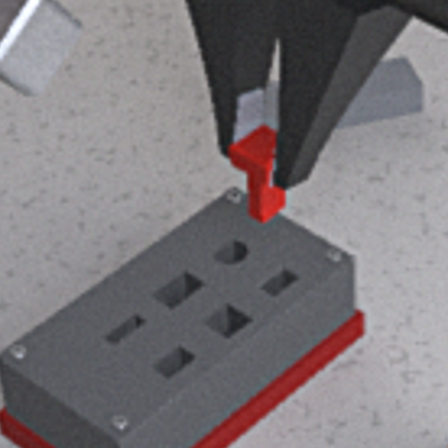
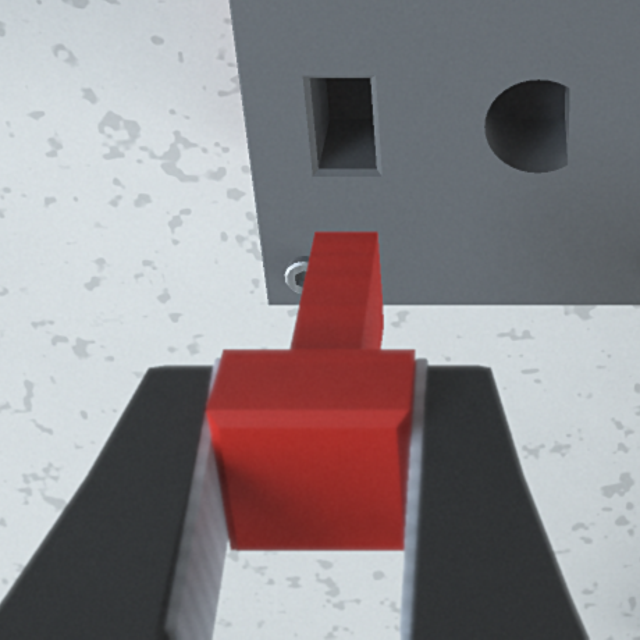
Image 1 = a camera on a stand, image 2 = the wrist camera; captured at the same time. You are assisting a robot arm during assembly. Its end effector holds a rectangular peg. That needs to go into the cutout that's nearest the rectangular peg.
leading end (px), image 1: (267, 211)
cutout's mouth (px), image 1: (278, 281)
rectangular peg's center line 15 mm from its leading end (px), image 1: (265, 177)
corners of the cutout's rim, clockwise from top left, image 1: (258, 286), (283, 267), (298, 276), (274, 295)
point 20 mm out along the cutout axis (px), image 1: (277, 238)
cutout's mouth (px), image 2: (343, 127)
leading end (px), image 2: (350, 279)
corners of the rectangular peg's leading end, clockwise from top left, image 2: (314, 231), (377, 231), (384, 324), (324, 324)
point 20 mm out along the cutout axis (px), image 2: (323, 221)
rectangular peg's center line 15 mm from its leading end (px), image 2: (334, 377)
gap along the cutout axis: 30.3 mm
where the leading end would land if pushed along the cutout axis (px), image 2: (376, 127)
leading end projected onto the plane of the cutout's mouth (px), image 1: (270, 276)
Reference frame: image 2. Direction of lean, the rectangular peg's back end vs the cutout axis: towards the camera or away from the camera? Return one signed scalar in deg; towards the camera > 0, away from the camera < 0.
0
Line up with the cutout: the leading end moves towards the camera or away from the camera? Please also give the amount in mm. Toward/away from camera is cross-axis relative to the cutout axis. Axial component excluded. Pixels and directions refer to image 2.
0.9 mm away
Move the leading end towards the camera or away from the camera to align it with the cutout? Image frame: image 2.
away
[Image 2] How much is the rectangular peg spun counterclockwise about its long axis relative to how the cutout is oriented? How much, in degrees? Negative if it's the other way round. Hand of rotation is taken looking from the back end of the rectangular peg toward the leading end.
0
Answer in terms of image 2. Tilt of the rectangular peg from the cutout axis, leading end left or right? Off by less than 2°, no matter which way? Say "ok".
ok
